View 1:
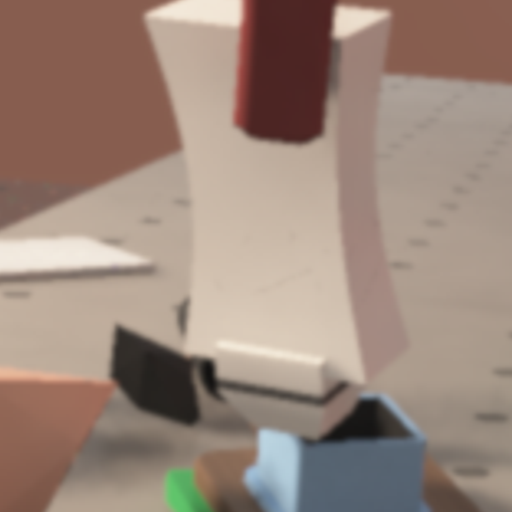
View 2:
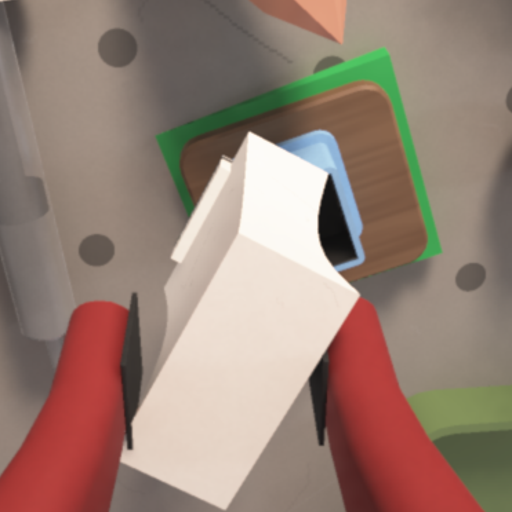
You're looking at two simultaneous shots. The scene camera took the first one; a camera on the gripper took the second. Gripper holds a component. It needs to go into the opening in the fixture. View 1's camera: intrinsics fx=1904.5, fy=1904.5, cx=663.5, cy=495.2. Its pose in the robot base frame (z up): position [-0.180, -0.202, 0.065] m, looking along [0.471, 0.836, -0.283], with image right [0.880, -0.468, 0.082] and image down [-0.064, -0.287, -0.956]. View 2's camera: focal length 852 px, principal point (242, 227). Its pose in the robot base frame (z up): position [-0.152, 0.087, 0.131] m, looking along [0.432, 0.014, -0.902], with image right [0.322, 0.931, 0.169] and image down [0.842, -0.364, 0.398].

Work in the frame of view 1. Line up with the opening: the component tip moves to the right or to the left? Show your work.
Leading end at (303, 419), opening at (343, 419)
Gap along the axis ≈ 3.5 mm
Pushed straight in, it lands at (302, 439)
Its miss has a component of 39.3 px to the left
Scale that way ≈ 6.07 px/mm
Offset = 39.3 / 6.07 = 6.5 mm
Final answer: right
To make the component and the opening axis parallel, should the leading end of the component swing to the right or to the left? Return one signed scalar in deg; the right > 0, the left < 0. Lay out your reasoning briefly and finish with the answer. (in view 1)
Leading end at (303, 419)
30 mm back along its center line: (289, 247)
If it were straight, that would be at (316, 242)
The difference has a component of 26.6 px to the left
At about 6.49 px/mm, that's 26.6 / 6.49 = 4.1 mm
Its rear end leans asin(4.1 / 30) = 8° that way, so its leading end points to the right
Final answer: -8
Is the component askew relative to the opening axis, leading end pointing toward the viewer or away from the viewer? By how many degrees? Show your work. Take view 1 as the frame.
If it were straight, the component would be seen about 69° from end-on
It's seen about 64° from end-on
Its rear end leans 69 - 64 = 5° toward the viewer, so its leading end points away from the viewer
Final answer: 5 degrees away
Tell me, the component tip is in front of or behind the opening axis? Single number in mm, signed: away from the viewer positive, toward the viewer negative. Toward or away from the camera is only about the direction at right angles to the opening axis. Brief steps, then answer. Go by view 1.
View 1: leading end at (303, 419), opening at (343, 419)
View 2: leading end at (245, 211), opening at (297, 232)
Let g be the gap along the axis, d the offset away from view 1's camera, and s the offset to the right in view 1
s ≈ -6.5 mm
In view 1 it looks -0.6 mm out along the axis: 0.93 g + 0.36 d = -0.6
In view 2 it looks -8.4 mm across the axis (right is positive): 0.97 d - 0.26 s = -8.4
Solving: g = 3.4 mm, d = -10.4 mm
Final answer: -10.4
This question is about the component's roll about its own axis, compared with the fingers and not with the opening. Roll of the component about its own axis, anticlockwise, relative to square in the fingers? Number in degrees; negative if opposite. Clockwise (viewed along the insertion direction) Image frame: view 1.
-28
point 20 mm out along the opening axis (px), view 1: (352, 307)
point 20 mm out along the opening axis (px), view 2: (310, 283)
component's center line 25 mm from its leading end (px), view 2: (241, 256)
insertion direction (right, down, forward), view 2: [-0.06, -0.44, 0.90]
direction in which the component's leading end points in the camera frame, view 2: [0.03, -0.31, 0.95]
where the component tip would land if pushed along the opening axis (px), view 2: (244, 203)
